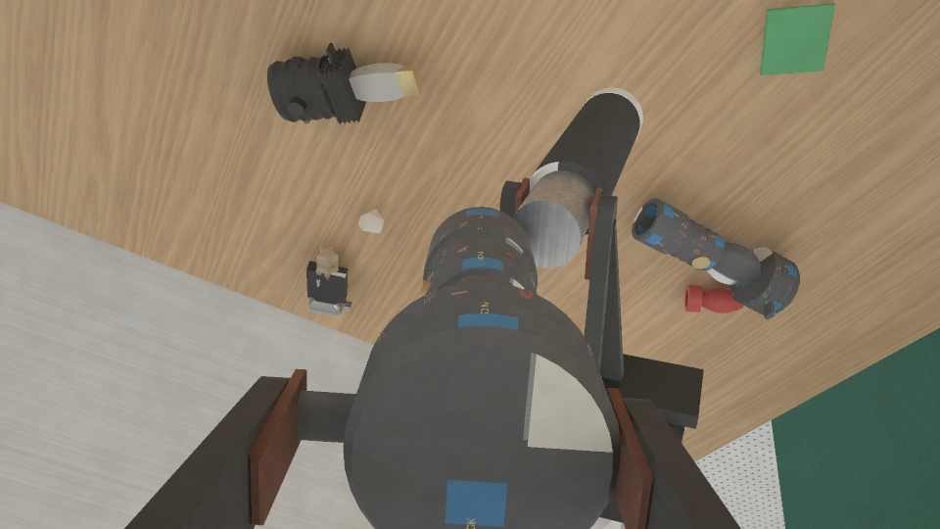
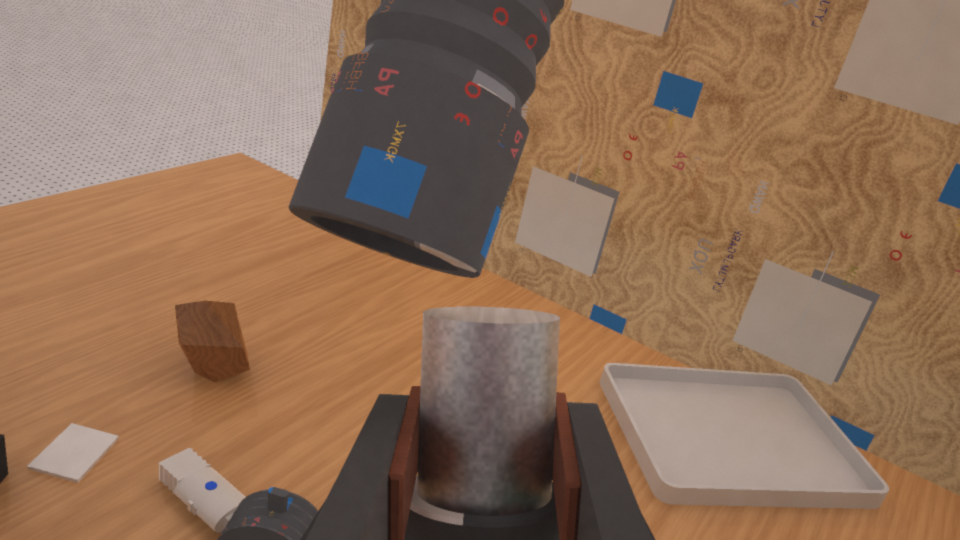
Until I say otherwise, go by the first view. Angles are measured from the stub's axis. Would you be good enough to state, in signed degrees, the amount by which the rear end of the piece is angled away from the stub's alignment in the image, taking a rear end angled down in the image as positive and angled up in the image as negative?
-10°

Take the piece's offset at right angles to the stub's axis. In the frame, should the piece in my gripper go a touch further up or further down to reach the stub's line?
up

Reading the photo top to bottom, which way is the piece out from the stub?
Toward the bottom

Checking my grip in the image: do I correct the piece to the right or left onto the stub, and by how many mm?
Right, 15.8 mm

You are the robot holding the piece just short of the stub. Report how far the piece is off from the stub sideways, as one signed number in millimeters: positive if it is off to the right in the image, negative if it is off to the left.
-15.8 mm

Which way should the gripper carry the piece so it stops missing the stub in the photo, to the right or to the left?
It should carry it to the right.

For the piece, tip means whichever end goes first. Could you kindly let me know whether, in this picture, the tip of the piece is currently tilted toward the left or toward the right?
The tip is tilted toward the left.

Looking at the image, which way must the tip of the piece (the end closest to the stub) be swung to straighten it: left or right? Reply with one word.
right
